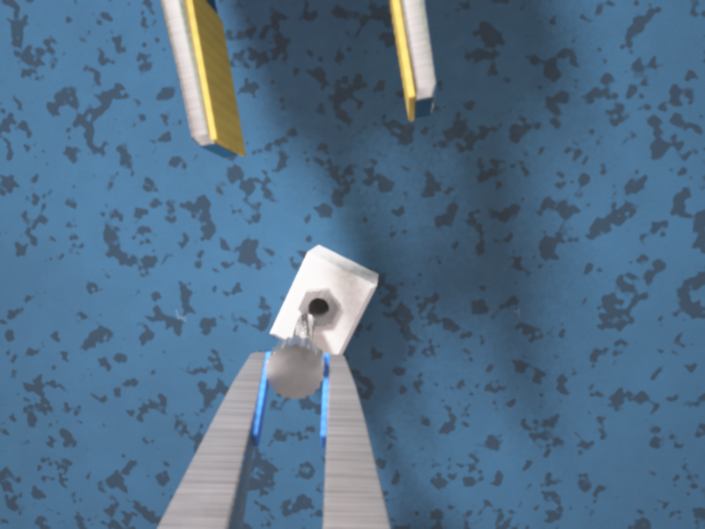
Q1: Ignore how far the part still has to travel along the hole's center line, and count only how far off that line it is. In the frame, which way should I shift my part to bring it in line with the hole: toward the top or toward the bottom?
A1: top

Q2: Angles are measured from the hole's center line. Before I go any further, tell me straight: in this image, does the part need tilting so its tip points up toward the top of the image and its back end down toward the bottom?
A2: No

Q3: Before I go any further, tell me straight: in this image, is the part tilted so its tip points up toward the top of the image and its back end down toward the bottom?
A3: Yes

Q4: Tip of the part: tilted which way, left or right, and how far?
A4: 6° to the left

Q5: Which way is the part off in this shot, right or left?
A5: It's off to the left.

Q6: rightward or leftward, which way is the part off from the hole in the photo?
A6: leftward
